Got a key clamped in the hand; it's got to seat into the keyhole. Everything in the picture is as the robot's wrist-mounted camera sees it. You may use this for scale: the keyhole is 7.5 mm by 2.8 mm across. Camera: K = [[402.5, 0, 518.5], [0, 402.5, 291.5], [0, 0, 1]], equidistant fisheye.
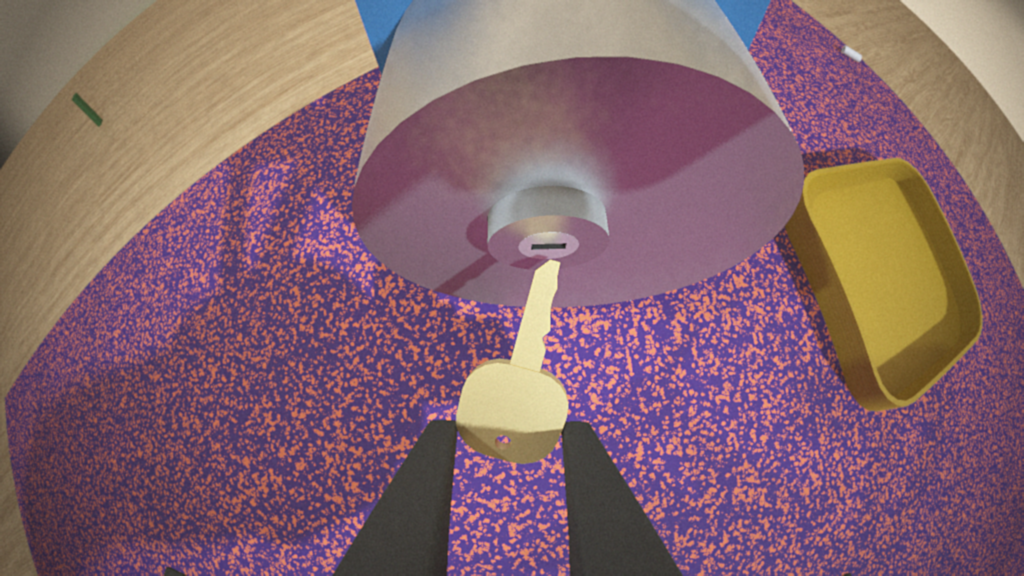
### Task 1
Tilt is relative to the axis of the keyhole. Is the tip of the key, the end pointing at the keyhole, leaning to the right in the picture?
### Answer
Yes
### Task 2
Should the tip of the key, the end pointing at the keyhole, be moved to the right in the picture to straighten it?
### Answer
No
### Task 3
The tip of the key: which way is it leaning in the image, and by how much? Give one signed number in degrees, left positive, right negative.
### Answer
-19°
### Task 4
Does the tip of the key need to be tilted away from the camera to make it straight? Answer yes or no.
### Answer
yes
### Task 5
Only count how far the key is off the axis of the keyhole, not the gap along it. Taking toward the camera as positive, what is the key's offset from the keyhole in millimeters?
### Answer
-2.0 mm
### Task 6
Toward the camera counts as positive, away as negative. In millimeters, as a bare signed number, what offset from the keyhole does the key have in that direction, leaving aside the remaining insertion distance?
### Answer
-2.0
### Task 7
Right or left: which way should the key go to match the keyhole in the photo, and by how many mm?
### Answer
Left, 1.1 mm
